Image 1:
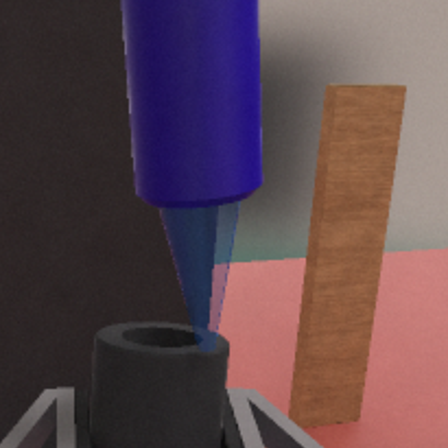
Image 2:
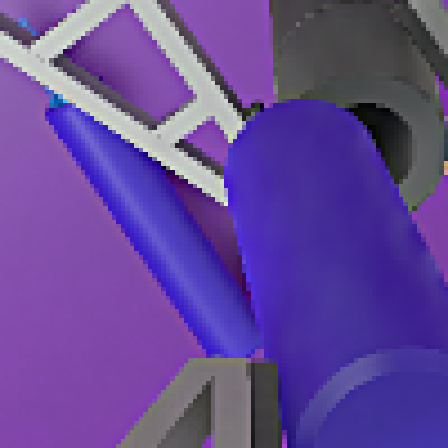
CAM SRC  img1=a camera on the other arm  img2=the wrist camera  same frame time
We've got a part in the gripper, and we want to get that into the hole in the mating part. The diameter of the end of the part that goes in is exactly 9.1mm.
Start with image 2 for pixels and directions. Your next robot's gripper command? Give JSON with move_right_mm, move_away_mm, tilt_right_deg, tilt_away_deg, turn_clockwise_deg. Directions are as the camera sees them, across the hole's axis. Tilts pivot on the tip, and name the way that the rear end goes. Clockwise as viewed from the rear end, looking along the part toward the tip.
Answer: {"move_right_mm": 7.3, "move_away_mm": 4.0, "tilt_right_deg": -5, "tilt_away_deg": 8, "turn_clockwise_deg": 0}
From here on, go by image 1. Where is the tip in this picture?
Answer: [206, 348]
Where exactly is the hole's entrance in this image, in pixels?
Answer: [161, 336]
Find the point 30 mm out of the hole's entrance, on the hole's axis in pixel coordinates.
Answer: [180, 73]
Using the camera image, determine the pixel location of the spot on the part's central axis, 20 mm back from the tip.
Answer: [197, 171]
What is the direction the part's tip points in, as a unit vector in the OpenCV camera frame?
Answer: [0.10, 0.91, 0.41]
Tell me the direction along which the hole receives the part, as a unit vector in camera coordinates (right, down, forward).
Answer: [-0.04, 0.94, 0.33]
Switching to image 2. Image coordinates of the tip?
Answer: [282, 124]
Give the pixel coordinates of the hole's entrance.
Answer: [363, 151]
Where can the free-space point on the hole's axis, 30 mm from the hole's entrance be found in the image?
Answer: [384, 295]
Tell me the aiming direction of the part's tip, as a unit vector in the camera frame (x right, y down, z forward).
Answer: [-0.04, -0.41, 0.91]
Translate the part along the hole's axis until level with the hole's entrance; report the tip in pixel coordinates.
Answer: [282, 121]
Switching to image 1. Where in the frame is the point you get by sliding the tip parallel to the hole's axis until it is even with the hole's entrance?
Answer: [206, 353]
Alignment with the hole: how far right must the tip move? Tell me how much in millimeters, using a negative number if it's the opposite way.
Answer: -5
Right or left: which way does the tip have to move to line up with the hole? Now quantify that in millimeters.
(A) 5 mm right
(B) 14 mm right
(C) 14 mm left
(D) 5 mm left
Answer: D
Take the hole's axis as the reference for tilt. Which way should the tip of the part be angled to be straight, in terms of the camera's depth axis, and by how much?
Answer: Toward the camera, 6°
